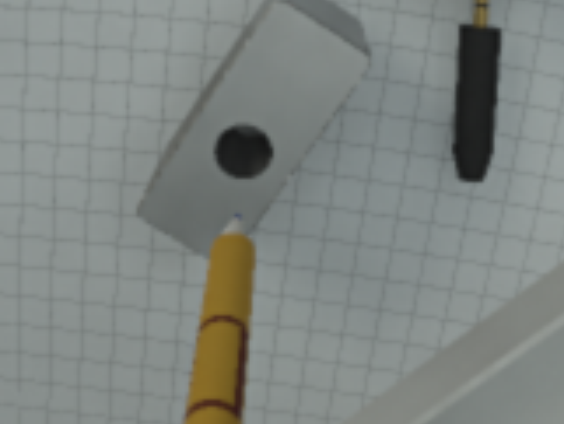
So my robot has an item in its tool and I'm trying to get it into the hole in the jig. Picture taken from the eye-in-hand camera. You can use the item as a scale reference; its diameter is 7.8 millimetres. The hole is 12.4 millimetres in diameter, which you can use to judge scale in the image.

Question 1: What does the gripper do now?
Swing the item's back end 2° left and 4° toward the camera, pivoting on its leading end. Move the item 2.5 mm toward the camera. Then push it straight in.
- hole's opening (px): (243, 152)
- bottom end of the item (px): (237, 214)
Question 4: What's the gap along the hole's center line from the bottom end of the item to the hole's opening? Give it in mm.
Can't tell exactly at this size: roughly 26 to 50 mm. A closer look would help.
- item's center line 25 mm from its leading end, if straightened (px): (227, 264)
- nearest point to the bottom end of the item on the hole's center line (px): (232, 200)
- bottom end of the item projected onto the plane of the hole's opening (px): (248, 164)
